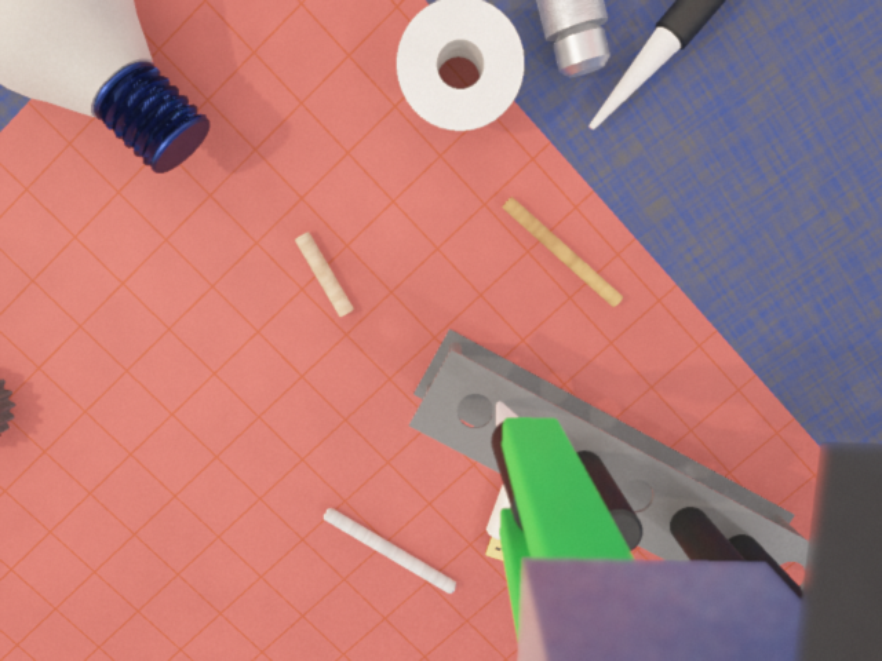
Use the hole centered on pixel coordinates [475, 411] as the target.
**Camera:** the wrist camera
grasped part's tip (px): [499, 404]
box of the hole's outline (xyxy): [457, 393, 493, 428]
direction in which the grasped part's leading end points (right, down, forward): [-0.02, -0.14, 0.99]
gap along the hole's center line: 0.34 cm
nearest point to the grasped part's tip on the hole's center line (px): [475, 414]
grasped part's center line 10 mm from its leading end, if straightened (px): [502, 413]
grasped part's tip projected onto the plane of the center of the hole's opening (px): [498, 401]

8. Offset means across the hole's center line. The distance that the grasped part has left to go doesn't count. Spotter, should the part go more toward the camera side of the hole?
No

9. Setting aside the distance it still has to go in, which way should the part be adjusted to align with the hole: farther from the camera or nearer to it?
Farther
